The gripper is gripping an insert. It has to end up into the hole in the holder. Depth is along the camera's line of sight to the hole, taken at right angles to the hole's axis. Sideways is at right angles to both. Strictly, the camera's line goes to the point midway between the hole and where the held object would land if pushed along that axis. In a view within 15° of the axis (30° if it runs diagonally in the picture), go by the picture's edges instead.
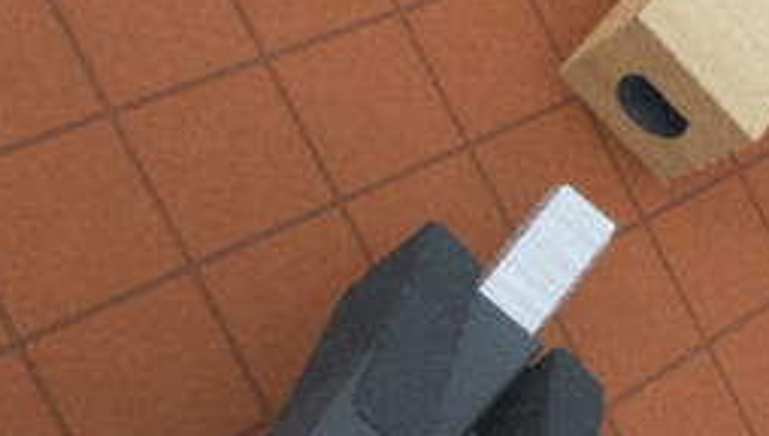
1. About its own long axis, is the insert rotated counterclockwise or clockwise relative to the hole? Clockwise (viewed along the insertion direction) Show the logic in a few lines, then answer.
Across its tip, its midline runs from (554, 188) to (611, 236)
Matched to the hole, that would run from (557, 186) to (608, 237)
So it's rolled about 9° counterclockwise
So: Counterclockwise
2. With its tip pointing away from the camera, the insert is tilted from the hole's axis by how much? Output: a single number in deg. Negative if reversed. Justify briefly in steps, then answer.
Tip at (583, 212)
20 mm back along its center line: (492, 326)
If it were straight, that would be at (492, 326)
The difference has a component of 0.0 px towards the camera
At about 3.47 px/mm, that's 0.0 / 3.47 = 0.0 mm
Its back end leans asin(0.0 / 20) = 0° that way
So: 0
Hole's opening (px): (652, 106)
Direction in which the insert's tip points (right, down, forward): [0.50, -0.68, 0.53]
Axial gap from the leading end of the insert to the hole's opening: 19.9 mm
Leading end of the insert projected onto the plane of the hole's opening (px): (662, 112)
